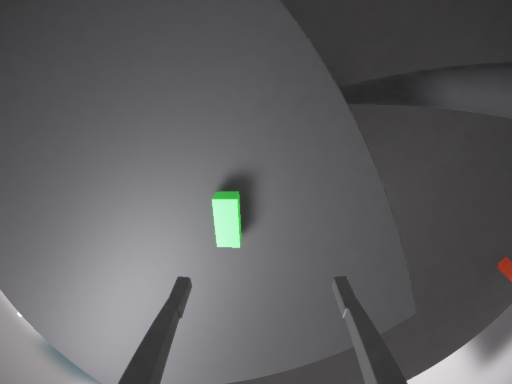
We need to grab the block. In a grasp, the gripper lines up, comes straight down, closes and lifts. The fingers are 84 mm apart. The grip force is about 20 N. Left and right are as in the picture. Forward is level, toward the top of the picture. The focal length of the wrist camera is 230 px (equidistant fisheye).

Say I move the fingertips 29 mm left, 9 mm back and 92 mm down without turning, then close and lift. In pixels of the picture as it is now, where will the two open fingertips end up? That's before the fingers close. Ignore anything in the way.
(187, 222) and (274, 223)

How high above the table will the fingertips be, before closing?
15 mm

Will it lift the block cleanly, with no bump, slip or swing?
Yes

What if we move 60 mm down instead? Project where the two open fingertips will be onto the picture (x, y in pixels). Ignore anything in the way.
(209, 231) and (313, 231)

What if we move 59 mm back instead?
(205, 336) and (316, 336)

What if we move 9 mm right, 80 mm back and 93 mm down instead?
(230, 278) and (305, 278)

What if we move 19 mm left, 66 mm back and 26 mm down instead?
(189, 315) and (287, 318)

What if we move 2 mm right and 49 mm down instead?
(209, 239) and (318, 239)

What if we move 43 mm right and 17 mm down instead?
(263, 267) and (382, 259)

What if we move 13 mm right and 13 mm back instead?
(214, 298) and (346, 294)
